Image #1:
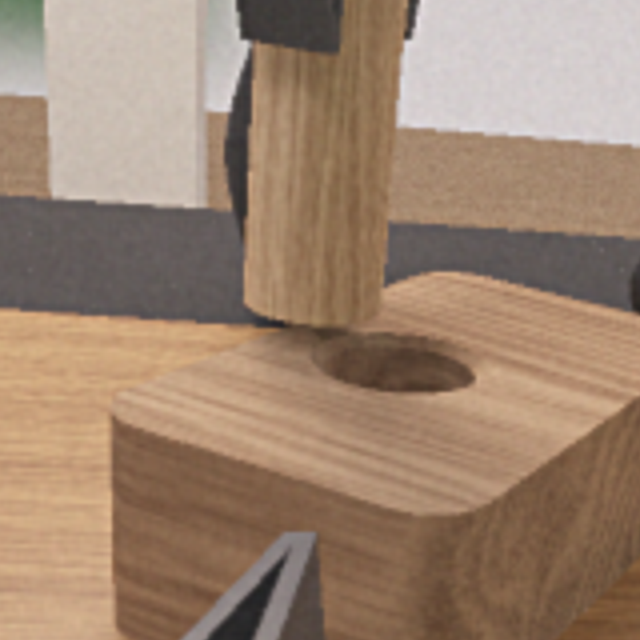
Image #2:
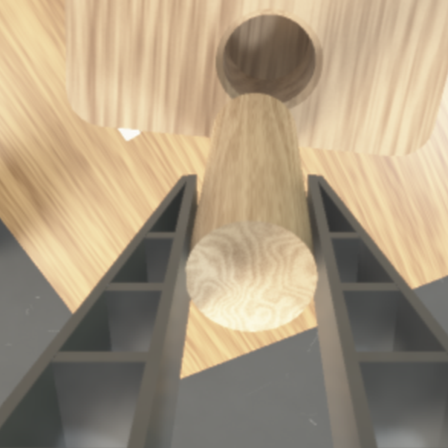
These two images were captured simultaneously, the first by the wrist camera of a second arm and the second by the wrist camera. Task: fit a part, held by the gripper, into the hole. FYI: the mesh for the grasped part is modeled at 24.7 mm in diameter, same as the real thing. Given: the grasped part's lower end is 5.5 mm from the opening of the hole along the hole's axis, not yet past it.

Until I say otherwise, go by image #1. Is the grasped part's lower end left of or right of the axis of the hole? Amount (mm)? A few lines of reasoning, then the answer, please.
Tip at [312, 303], hole at [399, 361]
Gap along the axis ≈ 5.5 mm
Pushed straight in, it lands at [311, 332]
Its miss has a component of 89.8 px left
Scale that way ≈ 5.61 px/mm
Offset = 89.8 / 5.61 = 16.0 mm
Final answer: Left, 16.0 mm
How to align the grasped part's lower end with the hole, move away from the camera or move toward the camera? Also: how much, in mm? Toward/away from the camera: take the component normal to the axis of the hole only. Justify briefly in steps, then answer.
Image #1: tip at [312, 303], hole at [399, 361]
Image #2: tip at [254, 133], hole at [269, 62]
Let g be the gap along the axis, d the offset away from image #1's camera, and s the offset to the right in image #1
s ≈ -16.0 mm
In image #1 it looks 9.2 mm out along the axis: 0.94 g + 0.34 d + 0.01 s = 9.2
In image #2 it looks -6.1 mm across the axis (right is positive): -0.94 d - 0.34 s = -6.1
Solving: g = 5.5 mm, d = 12.3 mm
Final answer: Toward, 12.3 mm
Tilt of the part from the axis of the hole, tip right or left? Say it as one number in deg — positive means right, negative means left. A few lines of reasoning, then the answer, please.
Tip at [312, 303]
30 mm back along its center line: [323, 137]
If it were straight, that would be at [319, 136]
The difference has a component of 3.8 px right
At about 5.88 px/mm, that's 3.8 / 5.88 = 0.6 mm
Its tail end leans asin(0.6 / 30) = 1° that way, so its tip points left
Final answer: -1
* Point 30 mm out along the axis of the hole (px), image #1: [411, 193]
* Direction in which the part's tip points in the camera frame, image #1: [-0.13, 0.90, 0.41]
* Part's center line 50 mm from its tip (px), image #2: [252, 214]
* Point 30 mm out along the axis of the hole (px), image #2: [272, 96]
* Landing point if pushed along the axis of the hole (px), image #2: [254, 126]
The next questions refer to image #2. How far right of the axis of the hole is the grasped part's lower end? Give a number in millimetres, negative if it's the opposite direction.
-5.1
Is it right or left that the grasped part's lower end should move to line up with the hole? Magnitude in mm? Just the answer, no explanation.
Right, 5.1 mm
